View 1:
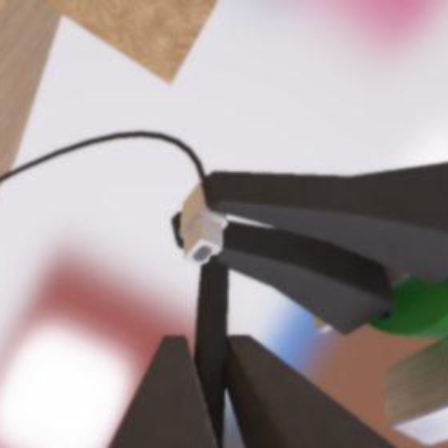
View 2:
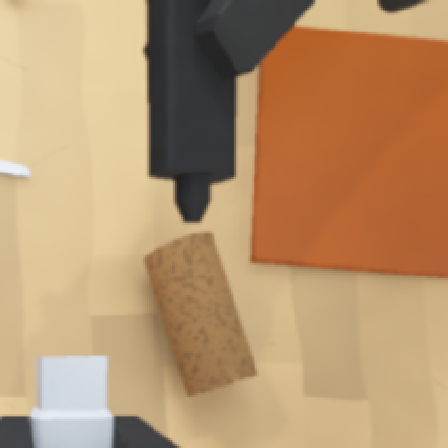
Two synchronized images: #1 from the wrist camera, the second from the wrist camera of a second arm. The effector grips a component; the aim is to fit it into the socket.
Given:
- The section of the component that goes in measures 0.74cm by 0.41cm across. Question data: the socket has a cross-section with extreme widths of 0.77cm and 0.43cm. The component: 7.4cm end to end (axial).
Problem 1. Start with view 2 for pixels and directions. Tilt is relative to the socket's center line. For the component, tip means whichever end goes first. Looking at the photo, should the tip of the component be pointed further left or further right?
It should be pointed further left.
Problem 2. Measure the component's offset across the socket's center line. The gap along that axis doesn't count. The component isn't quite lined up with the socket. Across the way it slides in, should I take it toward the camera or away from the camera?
toward
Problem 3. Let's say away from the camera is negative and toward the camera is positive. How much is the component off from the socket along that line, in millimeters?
-16.8 mm
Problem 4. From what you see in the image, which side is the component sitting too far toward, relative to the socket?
The right
